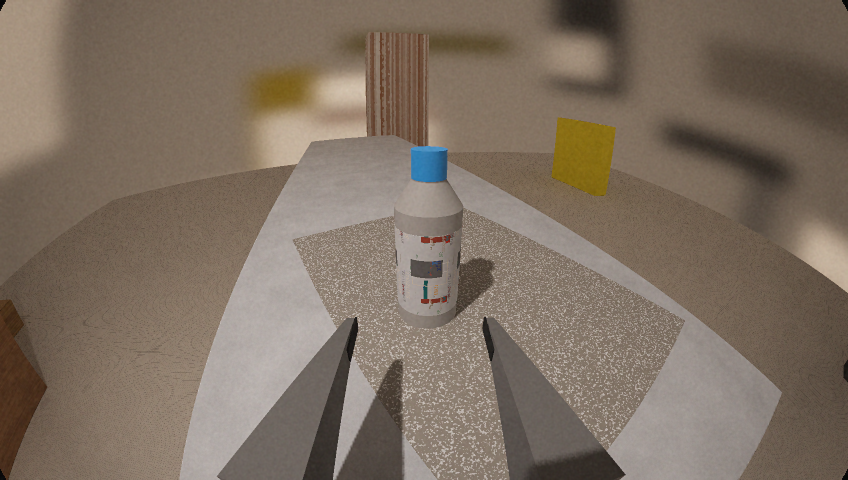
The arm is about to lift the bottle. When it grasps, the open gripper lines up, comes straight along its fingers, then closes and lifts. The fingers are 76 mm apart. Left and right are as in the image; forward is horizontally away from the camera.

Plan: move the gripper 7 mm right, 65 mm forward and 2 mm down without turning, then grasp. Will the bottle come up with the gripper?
No

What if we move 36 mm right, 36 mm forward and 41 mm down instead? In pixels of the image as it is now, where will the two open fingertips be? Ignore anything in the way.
(418, 332) and (513, 329)

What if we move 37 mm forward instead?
(367, 288) and (474, 288)

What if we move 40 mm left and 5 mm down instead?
(299, 324) and (417, 329)

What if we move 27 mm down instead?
(363, 352) and (477, 352)
